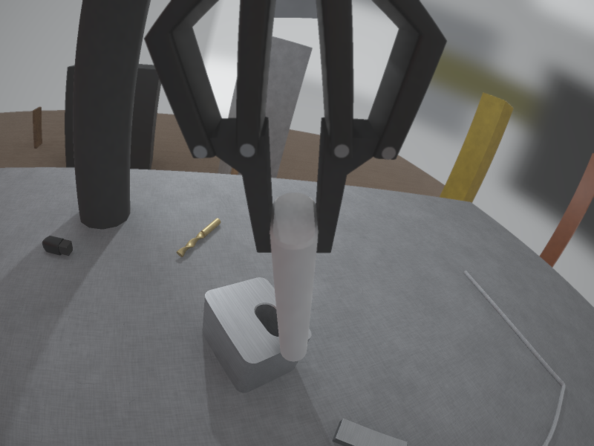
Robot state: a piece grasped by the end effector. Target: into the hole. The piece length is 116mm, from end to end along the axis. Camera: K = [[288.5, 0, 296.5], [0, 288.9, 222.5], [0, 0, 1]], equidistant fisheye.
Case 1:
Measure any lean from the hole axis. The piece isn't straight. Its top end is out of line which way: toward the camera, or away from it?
toward
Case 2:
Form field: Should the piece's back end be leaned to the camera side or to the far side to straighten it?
The back end should be leaned 16° to the far side.
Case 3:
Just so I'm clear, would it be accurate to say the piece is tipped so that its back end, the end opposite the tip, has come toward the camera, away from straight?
Yes
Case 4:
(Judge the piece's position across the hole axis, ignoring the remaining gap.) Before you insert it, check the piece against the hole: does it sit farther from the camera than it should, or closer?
Closer
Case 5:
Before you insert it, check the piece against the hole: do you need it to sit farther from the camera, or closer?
Farther
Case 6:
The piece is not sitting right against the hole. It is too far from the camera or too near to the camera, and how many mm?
Too near to the camera, by 18 mm.
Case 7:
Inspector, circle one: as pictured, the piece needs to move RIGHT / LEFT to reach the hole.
Left
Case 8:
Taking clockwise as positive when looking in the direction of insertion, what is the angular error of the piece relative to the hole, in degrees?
36°
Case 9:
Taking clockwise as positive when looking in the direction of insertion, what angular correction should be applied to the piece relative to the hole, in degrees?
-36°
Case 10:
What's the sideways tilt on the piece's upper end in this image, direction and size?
Left, 11°
